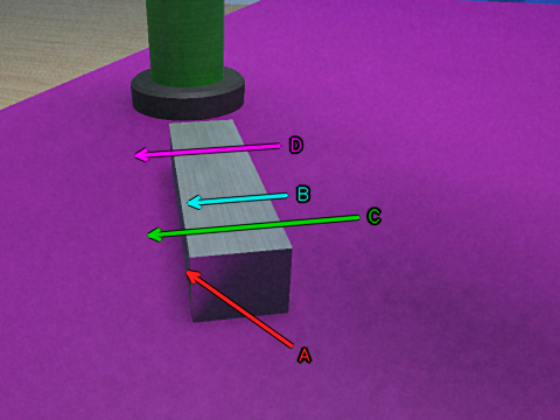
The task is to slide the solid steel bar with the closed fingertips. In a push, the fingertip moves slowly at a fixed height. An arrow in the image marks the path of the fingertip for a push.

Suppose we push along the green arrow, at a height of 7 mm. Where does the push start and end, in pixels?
From [358, 217] to [149, 235]

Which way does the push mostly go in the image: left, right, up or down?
left

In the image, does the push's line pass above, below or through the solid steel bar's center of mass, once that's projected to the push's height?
Below it

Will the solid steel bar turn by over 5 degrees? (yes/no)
yes
